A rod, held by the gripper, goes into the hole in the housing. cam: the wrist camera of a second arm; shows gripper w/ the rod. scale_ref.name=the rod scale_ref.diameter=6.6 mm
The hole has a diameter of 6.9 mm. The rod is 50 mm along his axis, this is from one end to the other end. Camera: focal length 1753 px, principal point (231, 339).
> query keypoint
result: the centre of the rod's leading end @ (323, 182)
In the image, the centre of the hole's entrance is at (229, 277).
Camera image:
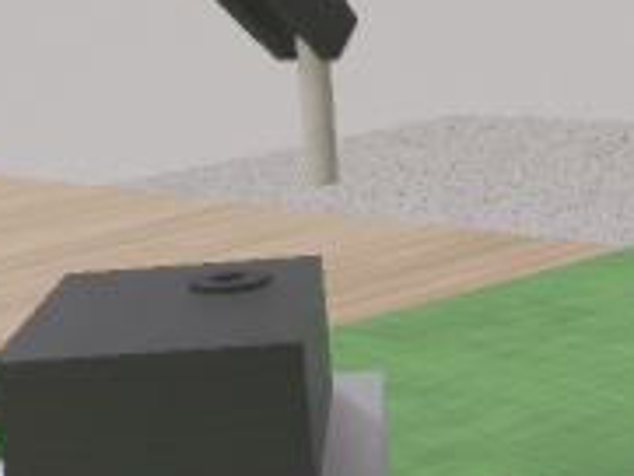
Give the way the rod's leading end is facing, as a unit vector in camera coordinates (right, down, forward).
[0.09, 0.94, 0.34]

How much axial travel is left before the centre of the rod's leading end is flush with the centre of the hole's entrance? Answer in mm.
12 mm

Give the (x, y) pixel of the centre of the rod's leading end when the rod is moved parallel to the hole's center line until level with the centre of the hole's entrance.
(328, 240)

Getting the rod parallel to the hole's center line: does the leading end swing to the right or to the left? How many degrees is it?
0 degrees

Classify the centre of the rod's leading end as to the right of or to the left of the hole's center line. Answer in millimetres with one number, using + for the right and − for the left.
20

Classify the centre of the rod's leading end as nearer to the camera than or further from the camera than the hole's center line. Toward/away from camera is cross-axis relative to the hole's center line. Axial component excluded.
further
